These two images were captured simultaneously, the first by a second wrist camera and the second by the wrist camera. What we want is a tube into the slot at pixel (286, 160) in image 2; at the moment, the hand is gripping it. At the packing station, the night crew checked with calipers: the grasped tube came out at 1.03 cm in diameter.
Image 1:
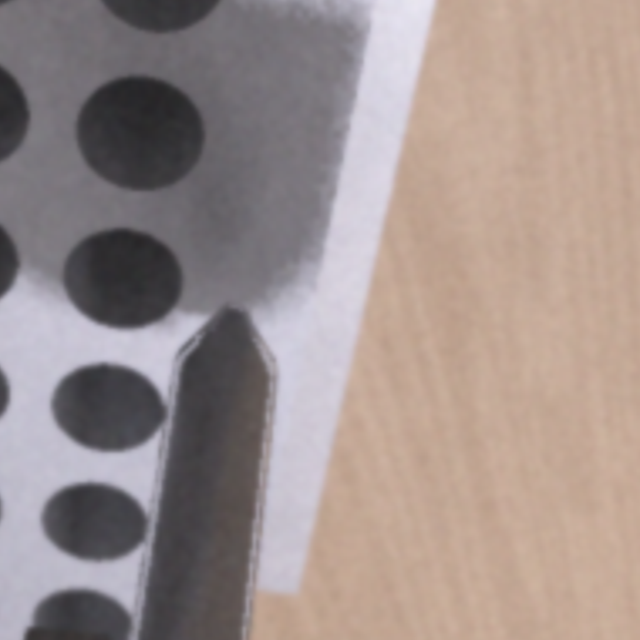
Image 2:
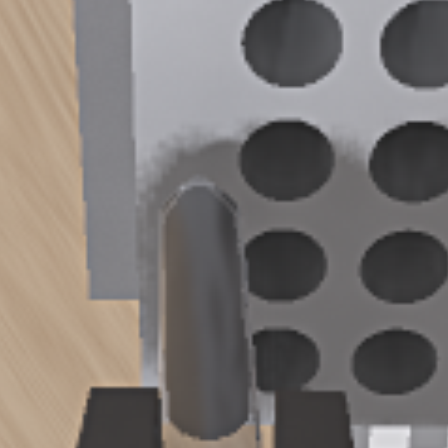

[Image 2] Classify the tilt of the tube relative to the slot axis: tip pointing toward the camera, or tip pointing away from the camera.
away

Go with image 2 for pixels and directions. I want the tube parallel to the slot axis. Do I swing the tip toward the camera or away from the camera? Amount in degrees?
toward, 4 degrees

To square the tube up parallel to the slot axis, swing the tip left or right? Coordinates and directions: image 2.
right

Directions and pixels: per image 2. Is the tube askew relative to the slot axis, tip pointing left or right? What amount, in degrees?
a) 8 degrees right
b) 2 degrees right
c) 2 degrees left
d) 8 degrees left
c
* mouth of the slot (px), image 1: [123, 280]
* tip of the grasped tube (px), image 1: [233, 311]
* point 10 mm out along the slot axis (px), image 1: [115, 339]
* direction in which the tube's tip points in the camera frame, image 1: [0.11, -0.76, 0.64]
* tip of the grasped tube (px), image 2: [198, 184]
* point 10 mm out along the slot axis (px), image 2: [288, 206]
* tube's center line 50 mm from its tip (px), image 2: [210, 438]
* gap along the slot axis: 4.1 mm
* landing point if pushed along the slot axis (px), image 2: [198, 166]
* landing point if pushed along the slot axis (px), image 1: [235, 286]
